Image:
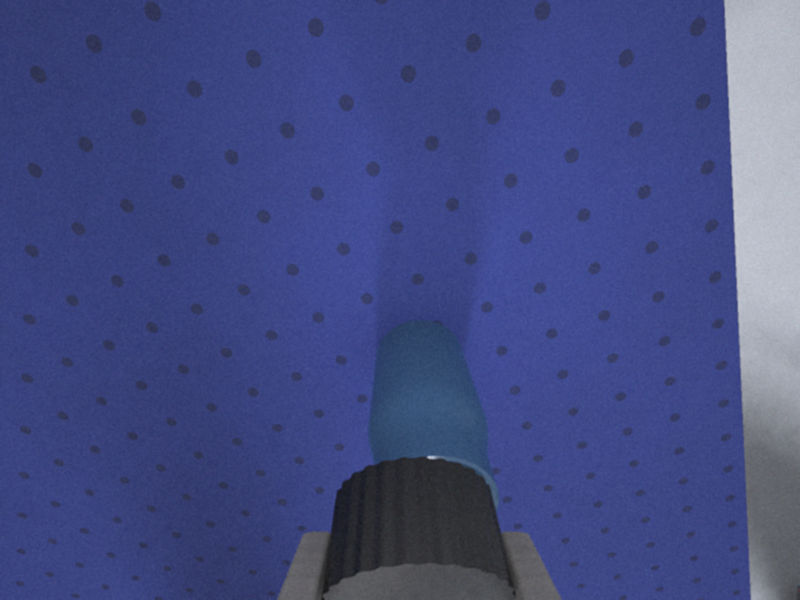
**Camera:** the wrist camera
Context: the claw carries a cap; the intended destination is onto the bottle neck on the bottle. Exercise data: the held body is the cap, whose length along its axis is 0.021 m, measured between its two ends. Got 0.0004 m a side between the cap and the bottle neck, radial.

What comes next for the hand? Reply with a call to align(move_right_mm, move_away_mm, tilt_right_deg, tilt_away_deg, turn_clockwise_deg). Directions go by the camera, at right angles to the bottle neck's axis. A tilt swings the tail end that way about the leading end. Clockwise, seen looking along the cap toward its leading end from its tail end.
align(6.2, 8.8, 0, -11, 0)
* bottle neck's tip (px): (436, 506)
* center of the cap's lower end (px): (413, 502)
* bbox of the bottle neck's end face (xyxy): [375, 460, 497, 547]
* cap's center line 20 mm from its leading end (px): (418, 597)
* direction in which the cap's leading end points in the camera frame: [-0.02, -0.54, 0.84]
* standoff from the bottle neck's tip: 5 mm
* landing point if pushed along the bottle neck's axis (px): (412, 486)
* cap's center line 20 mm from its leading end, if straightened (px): (417, 587)
